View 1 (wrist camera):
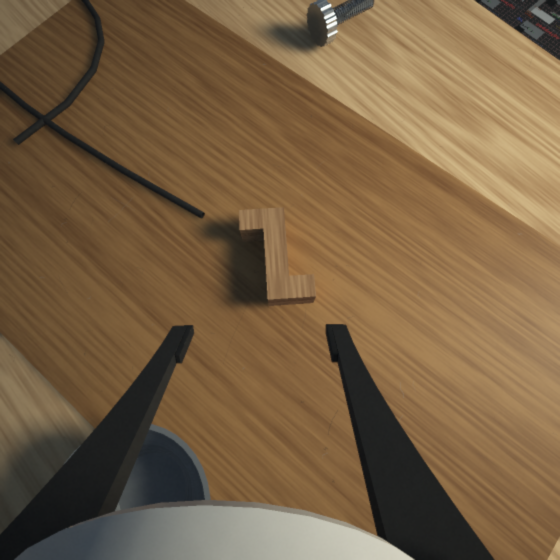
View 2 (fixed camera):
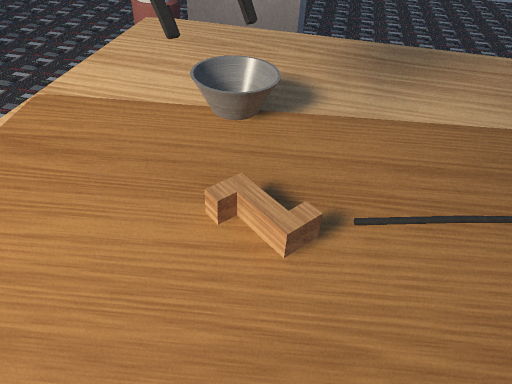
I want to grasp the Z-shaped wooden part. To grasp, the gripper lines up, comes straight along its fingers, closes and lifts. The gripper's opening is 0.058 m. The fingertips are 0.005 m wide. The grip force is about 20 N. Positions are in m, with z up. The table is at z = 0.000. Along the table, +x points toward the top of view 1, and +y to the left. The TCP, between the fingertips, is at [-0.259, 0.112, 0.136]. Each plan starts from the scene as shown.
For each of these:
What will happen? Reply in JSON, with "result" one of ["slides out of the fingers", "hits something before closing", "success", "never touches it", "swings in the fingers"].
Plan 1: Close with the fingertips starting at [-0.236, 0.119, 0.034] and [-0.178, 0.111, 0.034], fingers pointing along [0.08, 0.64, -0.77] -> {"result": "never touches it"}
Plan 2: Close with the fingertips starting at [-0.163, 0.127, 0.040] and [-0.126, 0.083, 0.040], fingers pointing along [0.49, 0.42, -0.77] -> {"result": "never touches it"}
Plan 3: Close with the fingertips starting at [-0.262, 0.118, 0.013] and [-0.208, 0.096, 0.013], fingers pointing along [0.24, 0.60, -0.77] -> {"result": "hits something before closing"}
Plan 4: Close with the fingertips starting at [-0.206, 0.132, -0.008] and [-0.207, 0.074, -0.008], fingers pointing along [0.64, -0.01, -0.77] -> {"result": "hits something before closing"}
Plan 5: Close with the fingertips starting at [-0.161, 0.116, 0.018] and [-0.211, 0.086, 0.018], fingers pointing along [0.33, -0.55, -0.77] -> {"result": "hits something before closing"}
